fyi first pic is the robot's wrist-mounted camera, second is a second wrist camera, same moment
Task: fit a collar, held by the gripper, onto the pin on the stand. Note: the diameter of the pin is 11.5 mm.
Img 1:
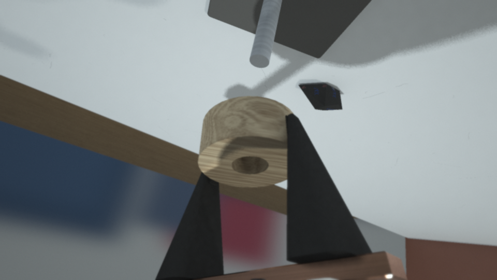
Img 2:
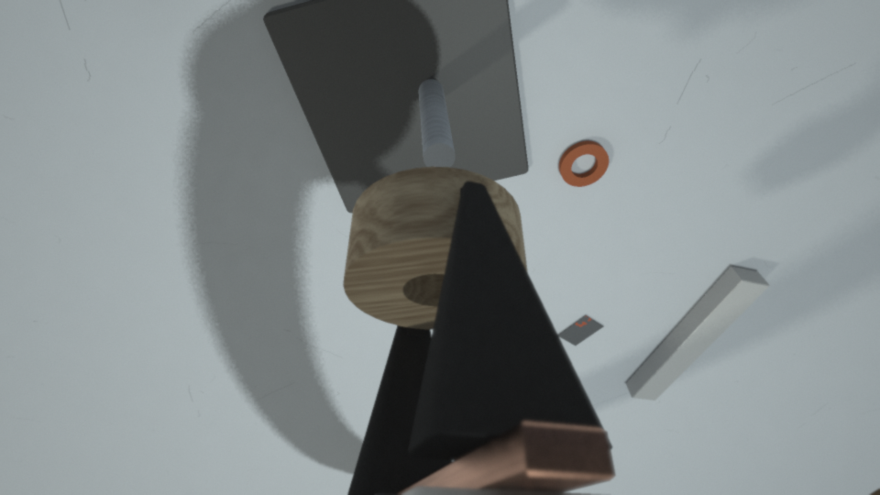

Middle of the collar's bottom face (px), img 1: (249, 128)
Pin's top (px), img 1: (259, 61)
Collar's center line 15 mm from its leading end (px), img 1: (249, 153)
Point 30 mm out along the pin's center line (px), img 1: (249, 107)
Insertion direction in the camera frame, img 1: [0.19, -0.91, 0.37]
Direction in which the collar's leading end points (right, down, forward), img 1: [0.00, -0.82, 0.57]
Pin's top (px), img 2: (439, 157)
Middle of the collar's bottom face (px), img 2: (436, 224)
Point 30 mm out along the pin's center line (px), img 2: (445, 205)
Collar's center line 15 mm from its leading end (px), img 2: (436, 268)
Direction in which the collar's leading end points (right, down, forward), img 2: [0.00, -0.82, 0.57]
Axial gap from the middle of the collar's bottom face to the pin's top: 40.9 mm
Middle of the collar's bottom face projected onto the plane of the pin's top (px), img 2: (429, 155)
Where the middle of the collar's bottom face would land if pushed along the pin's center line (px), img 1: (263, 64)
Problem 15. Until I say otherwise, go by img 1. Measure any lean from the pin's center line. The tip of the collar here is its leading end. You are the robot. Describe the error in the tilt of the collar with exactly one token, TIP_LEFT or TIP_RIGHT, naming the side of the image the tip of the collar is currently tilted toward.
TIP_LEFT
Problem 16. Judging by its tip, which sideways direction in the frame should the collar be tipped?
Right
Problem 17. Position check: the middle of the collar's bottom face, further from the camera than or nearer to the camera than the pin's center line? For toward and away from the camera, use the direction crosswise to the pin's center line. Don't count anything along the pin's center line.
Further
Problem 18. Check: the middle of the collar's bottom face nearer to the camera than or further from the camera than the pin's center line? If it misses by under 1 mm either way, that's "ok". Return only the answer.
Further
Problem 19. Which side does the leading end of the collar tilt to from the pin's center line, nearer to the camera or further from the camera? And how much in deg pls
13.2 degrees further
